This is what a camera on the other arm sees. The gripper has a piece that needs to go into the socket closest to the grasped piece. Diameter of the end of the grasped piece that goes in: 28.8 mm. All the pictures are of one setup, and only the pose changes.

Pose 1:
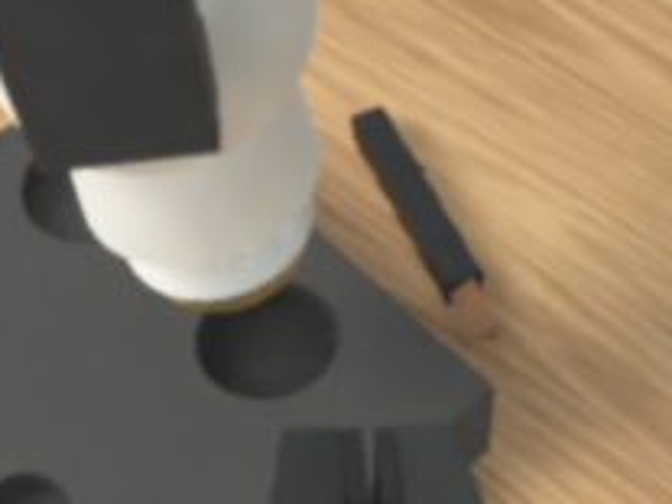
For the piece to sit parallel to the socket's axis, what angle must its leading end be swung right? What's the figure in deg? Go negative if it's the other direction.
-4

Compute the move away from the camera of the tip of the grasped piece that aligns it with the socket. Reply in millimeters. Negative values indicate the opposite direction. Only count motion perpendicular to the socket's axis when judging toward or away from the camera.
5.2
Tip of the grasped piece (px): [227, 248]
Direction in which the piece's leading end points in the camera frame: [0.13, 0.52, 0.84]

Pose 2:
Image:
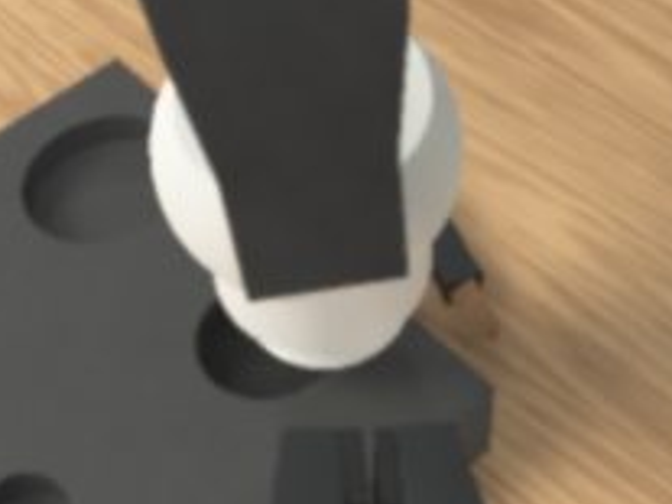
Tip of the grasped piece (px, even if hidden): [328, 307]
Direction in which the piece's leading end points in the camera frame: [0.04, 0.39, 0.92]

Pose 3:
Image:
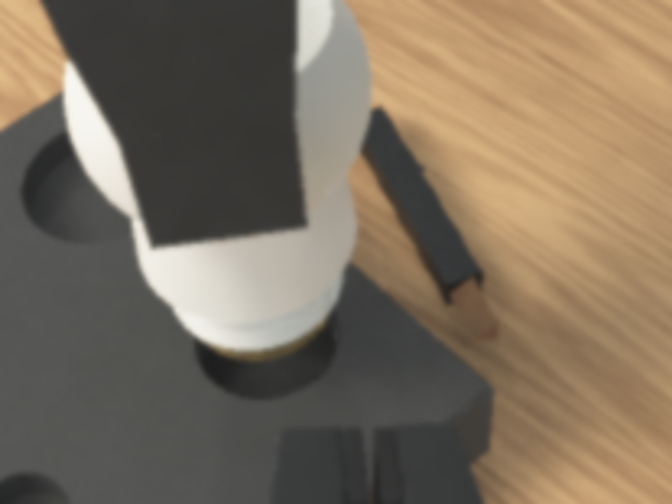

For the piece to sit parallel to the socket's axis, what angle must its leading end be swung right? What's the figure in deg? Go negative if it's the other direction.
0
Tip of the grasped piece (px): [260, 303]
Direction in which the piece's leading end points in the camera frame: [0.06, 0.55, 0.83]

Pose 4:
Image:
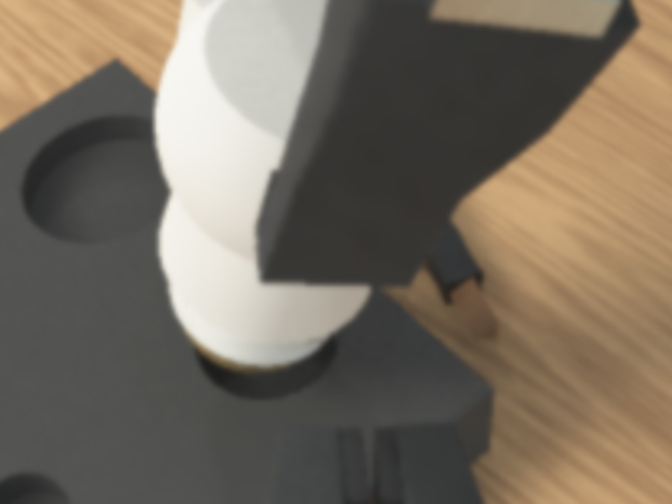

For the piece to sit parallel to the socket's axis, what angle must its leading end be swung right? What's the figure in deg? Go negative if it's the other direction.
16
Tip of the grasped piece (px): [249, 313]
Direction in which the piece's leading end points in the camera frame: [-0.23, 0.50, 0.83]

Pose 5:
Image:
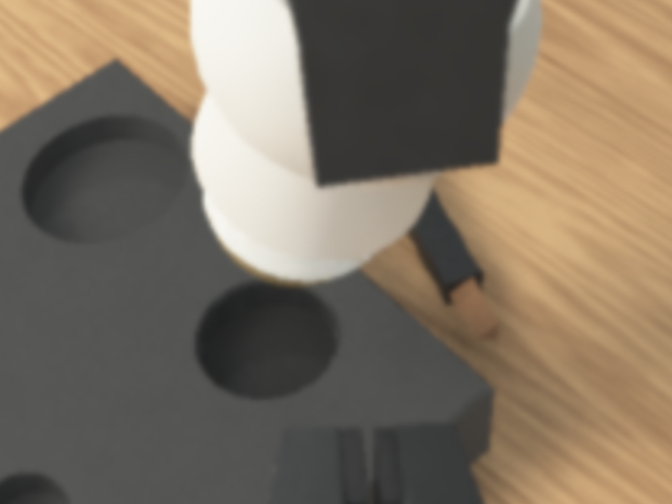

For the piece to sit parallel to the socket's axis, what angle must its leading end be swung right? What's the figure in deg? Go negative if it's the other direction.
14
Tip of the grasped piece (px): [289, 219]
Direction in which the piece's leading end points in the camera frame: [-0.22, 0.39, 0.89]

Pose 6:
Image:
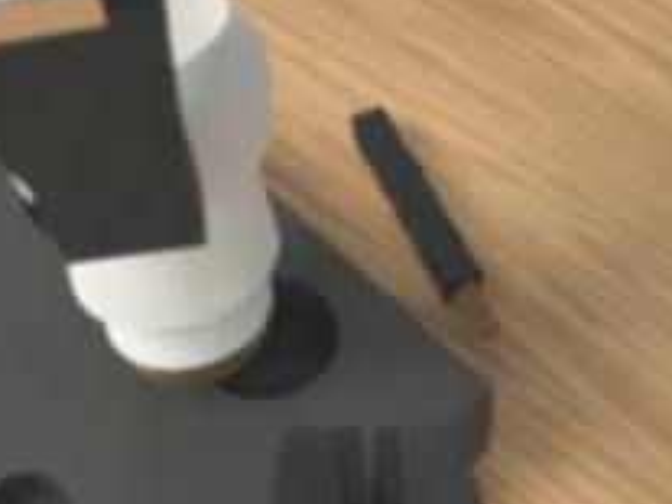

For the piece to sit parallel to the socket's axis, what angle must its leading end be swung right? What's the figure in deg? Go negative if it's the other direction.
0
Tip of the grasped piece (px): [197, 336]
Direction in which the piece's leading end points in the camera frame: [0.11, 0.68, 0.72]

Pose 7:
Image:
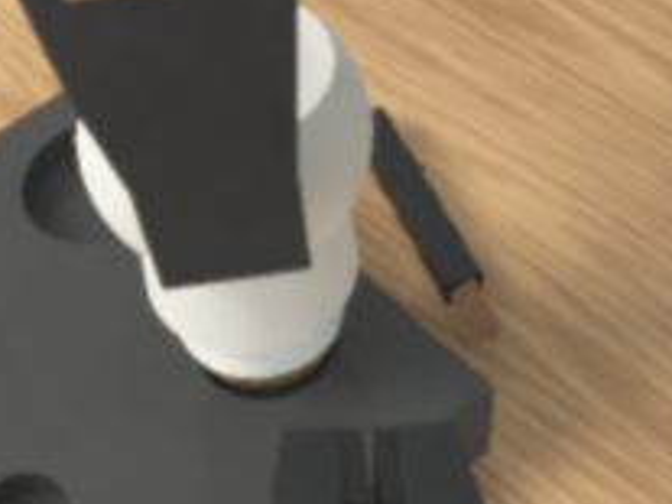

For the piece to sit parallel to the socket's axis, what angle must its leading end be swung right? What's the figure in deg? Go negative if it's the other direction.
0

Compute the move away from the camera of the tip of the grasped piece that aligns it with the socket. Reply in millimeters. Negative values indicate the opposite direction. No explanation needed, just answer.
0.0
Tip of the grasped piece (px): [265, 331]
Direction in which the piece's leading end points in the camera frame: [0.06, 0.55, 0.83]

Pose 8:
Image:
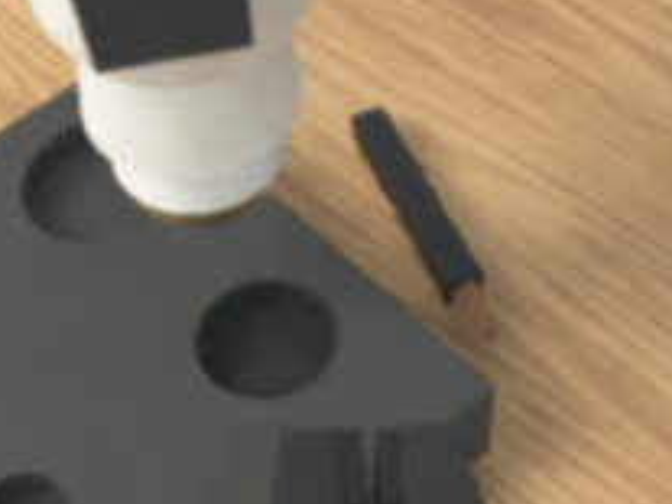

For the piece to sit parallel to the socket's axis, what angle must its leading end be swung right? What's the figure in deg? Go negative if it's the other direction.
3

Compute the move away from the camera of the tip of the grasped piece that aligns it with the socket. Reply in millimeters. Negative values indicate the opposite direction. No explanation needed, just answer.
-20.3
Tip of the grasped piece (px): [203, 173]
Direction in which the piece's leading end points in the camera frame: [0.00, 0.52, 0.85]
